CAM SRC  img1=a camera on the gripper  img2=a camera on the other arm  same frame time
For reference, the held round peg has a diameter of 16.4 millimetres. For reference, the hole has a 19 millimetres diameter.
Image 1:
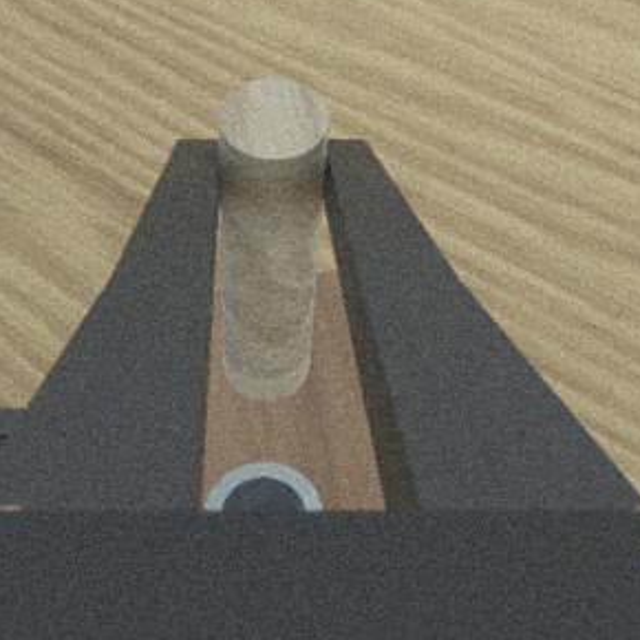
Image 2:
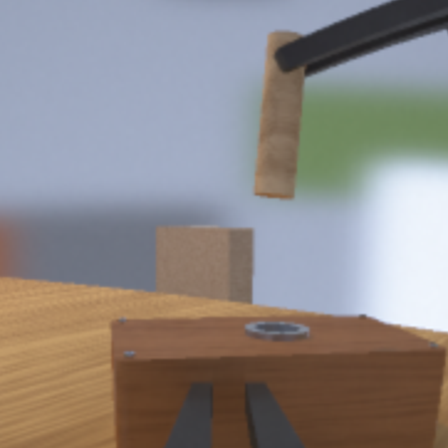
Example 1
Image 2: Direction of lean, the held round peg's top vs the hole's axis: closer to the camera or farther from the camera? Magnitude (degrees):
farther, 3°

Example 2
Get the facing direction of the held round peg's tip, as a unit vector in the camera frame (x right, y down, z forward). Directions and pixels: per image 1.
[0.00, 0.68, 0.73]

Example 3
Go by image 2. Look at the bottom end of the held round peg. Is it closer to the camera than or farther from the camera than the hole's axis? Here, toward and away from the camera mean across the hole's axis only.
farther

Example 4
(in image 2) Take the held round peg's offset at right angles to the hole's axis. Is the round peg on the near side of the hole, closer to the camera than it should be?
No

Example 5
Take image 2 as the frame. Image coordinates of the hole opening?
[277, 327]

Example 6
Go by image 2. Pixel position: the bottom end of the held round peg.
[273, 196]

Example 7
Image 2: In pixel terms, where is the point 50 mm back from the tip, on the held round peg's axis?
[284, 79]

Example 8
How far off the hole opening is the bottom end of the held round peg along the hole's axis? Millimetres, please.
53.5 mm

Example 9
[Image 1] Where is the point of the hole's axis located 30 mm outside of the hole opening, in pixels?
[257, 441]

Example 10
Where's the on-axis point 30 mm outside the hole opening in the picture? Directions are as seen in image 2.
[279, 254]

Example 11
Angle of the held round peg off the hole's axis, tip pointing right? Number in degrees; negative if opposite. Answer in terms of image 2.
-4

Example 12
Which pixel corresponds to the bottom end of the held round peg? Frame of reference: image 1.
[266, 362]

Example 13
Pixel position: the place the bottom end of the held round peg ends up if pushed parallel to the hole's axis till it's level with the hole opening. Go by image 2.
[270, 326]

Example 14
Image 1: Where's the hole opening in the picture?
[263, 516]

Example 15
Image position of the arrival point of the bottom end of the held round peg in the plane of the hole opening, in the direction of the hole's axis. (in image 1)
[274, 504]

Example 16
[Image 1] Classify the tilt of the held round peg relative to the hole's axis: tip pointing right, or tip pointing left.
left

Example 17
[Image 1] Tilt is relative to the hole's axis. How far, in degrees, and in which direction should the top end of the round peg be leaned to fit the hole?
3° to the left
